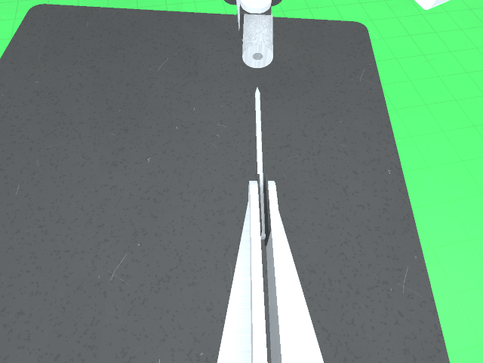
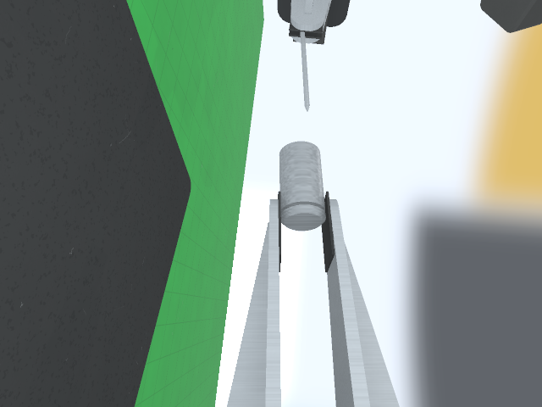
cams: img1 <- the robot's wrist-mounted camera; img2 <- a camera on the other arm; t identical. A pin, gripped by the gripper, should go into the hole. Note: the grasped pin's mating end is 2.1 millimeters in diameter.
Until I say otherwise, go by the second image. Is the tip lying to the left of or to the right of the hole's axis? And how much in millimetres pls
right, 4.0 mm
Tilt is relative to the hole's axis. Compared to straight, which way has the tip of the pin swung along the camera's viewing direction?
Away from the camera
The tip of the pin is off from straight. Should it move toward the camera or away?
toward
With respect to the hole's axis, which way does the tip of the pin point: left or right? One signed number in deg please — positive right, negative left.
-0.3
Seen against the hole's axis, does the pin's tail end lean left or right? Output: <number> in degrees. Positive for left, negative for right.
-0.3
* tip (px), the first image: (257, 87)
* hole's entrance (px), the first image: (257, 57)
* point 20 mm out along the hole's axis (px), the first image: (257, 90)
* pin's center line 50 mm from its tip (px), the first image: (260, 193)
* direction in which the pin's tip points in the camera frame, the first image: [-0.01, -0.92, 0.39]
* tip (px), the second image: (307, 111)
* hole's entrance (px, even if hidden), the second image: (299, 154)
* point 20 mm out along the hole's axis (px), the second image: (297, 114)
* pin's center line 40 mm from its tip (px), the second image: (303, 44)
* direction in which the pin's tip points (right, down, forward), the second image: [0.00, 0.88, -0.48]
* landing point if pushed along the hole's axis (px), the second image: (310, 155)
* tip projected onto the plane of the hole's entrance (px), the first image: (257, 50)
